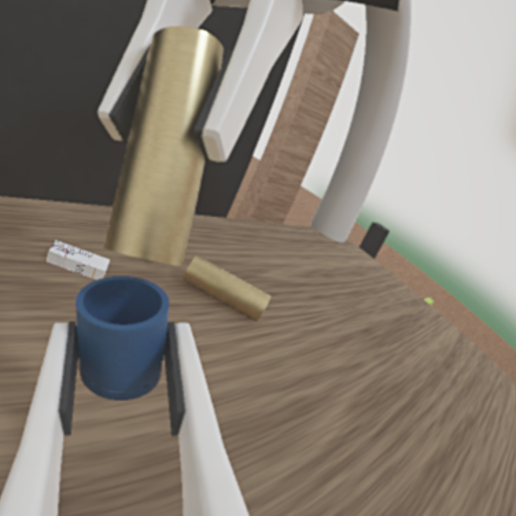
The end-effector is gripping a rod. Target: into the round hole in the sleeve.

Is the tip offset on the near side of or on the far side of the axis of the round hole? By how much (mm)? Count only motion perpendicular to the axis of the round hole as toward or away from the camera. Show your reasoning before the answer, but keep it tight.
Tip at (142, 257), round hole at (122, 300)
Gap along the axis ≈ 12.9 mm
Pushed straight in, it lands at (140, 294)
Its miss has a component of 6.8 px to the far side
Scale that way ≈ 1.89 px/mm
Offset = 6.8 / 1.89 = 3.6 mm
Answer: far side, 3.6 mm
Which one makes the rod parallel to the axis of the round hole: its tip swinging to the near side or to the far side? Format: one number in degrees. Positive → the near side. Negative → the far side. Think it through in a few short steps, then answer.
If it were straight, the rod would be seen about 61° from end-on
It's seen about 88° from end-on
Its back end leans 88 - 61 = 27° to the far side, so its tip points to the near side
Answer: -27
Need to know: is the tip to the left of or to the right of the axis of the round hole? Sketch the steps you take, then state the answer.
Tip at (142, 257), round hole at (122, 300)
Gap along the axis ≈ 12.9 mm
Pushed straight in, it lands at (140, 294)
Its miss has a component of 17.9 px right
Scale that way ≈ 3.33 px/mm
Offset = 17.9 / 3.33 = 5.4 mm
Answer: right
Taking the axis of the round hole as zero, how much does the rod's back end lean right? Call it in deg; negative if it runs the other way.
11
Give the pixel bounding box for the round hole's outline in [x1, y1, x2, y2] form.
[82, 279, 162, 324]
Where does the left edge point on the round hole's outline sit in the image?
(83, 298)
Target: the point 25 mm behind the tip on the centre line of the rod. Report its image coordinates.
(161, 173)
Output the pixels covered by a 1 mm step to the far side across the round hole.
1.9
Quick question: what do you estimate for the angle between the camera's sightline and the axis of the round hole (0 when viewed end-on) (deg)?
55 degrees
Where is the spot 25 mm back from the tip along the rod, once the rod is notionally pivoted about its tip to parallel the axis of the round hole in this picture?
(146, 173)
